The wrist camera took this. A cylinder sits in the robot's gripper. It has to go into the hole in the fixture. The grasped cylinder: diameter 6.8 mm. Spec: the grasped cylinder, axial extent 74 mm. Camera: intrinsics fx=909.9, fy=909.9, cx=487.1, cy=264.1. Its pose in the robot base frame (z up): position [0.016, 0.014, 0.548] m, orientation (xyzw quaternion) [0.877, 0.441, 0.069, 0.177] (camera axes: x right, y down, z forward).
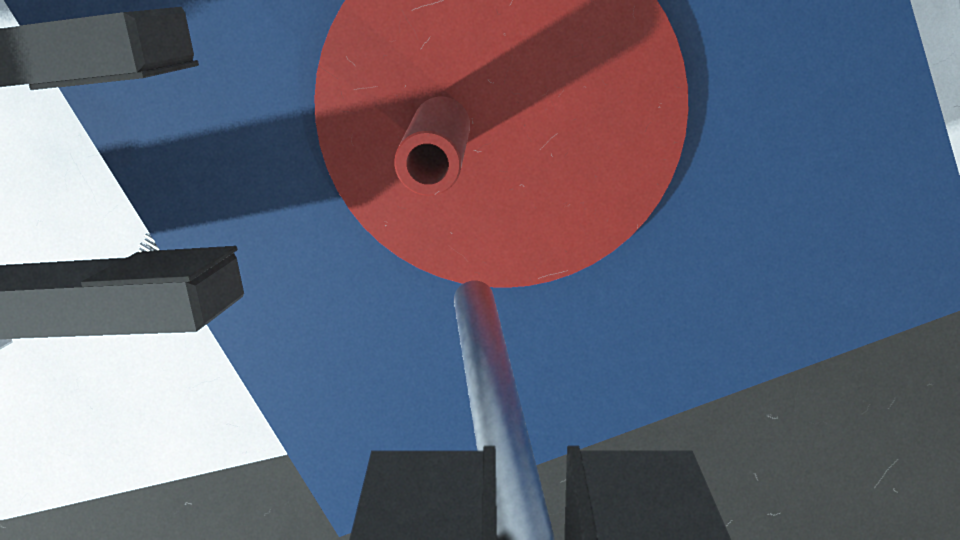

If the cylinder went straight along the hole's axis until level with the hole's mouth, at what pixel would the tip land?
(483, 217)
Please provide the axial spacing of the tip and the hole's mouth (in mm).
42.8
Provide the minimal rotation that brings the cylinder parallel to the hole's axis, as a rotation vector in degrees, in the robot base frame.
[5, -6, 0]
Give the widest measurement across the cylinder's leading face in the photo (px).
40
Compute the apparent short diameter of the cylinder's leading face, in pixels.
36
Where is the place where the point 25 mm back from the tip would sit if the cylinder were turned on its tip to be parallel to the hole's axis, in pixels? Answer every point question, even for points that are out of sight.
(465, 369)
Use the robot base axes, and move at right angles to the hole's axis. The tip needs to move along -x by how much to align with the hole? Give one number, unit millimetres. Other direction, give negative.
16.2
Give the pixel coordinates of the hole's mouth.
(427, 164)
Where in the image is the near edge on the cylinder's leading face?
(478, 280)
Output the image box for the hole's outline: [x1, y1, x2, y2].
[406, 143, 448, 184]
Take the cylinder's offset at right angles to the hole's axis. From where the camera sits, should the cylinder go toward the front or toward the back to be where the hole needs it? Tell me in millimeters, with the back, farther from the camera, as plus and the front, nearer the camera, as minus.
-8.6 mm
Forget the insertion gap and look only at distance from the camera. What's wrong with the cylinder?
Too far from the camera.
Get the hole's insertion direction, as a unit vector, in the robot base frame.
[0.00, 0.00, -1.00]
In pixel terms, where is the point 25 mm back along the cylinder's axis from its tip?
(489, 373)
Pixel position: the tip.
(473, 298)
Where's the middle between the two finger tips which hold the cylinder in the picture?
(529, 535)
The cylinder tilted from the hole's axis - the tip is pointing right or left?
left
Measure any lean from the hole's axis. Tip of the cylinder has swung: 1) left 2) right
1
